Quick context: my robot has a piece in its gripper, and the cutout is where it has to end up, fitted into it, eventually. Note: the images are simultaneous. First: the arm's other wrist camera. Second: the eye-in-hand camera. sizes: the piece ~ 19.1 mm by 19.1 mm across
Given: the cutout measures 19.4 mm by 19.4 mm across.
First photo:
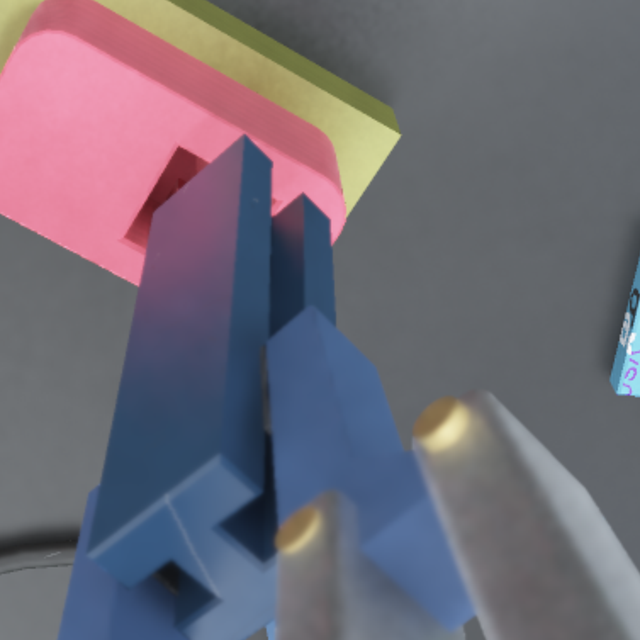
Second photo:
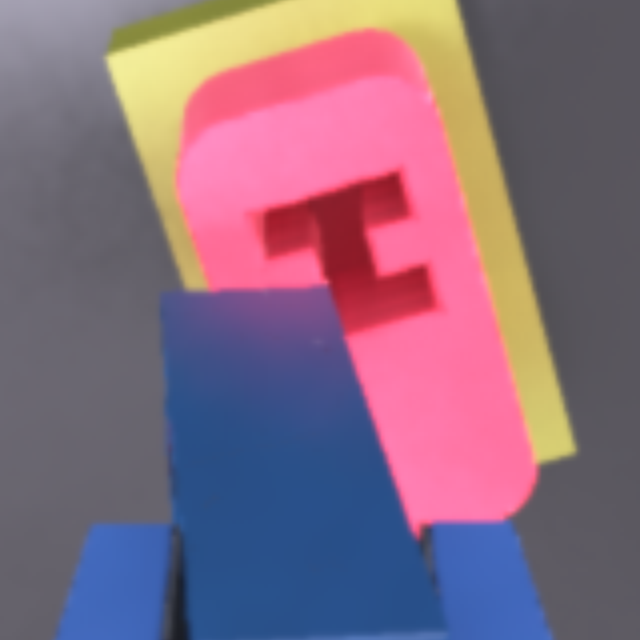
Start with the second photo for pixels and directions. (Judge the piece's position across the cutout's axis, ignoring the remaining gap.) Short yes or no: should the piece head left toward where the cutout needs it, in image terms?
No
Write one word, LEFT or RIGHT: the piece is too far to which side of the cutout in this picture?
LEFT
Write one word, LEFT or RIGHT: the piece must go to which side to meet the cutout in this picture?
RIGHT
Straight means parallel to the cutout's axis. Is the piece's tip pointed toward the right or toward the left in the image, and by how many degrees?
Toward the left, 4.1°
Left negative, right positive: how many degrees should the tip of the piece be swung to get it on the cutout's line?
4.1°
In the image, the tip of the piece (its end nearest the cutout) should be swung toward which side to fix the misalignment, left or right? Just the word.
right
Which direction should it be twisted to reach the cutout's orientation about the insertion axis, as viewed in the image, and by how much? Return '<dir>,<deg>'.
counterclockwise,16.1
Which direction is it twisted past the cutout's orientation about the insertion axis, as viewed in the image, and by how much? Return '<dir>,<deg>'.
clockwise,16.1
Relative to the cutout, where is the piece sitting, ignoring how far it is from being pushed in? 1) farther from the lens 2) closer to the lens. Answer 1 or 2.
1
